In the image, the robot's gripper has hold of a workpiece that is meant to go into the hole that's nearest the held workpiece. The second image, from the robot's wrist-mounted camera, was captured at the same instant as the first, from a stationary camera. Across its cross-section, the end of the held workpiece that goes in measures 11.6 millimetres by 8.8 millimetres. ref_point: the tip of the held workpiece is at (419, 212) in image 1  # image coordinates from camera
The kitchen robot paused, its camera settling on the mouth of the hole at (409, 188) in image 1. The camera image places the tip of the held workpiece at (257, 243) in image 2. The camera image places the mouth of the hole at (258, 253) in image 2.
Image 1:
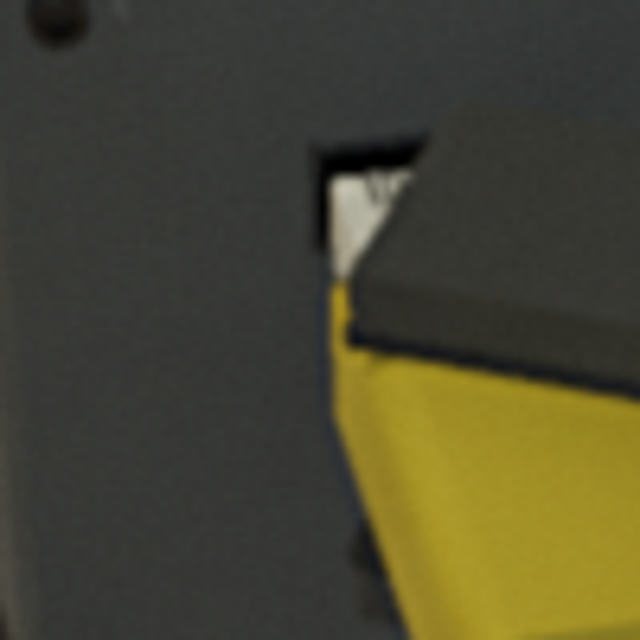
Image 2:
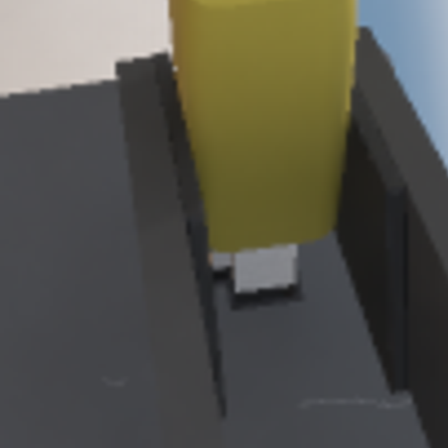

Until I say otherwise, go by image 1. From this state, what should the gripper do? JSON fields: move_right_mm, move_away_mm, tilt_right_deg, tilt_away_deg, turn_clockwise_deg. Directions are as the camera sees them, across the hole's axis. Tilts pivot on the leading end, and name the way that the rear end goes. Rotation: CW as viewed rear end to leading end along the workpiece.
{"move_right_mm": -0.1, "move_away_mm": -0.2, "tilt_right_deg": 0, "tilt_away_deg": 0, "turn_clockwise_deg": 0}
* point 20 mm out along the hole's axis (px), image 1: (473, 354)
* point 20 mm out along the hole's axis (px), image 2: (259, 164)
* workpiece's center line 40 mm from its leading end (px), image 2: (257, 34)
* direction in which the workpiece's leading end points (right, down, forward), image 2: [0.17, 0.50, 0.85]
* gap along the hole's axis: 2.7 mm
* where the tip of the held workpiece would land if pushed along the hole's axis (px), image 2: (257, 254)
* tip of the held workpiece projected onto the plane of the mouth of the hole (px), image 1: (411, 190)
